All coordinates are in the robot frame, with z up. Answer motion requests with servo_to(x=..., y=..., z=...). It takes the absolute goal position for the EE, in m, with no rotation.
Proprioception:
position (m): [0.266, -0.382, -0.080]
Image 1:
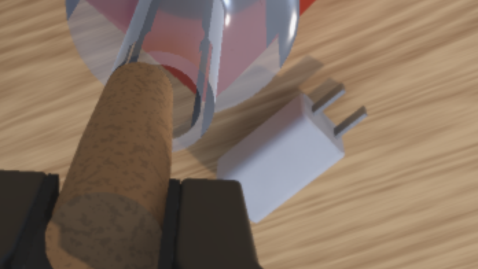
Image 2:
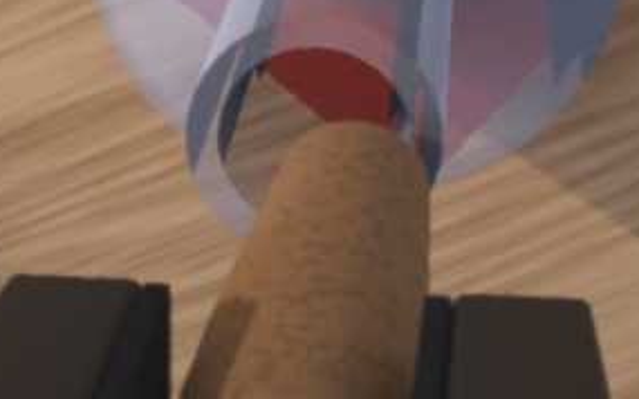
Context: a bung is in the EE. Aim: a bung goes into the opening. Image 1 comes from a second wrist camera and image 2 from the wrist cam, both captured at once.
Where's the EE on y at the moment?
-0.382
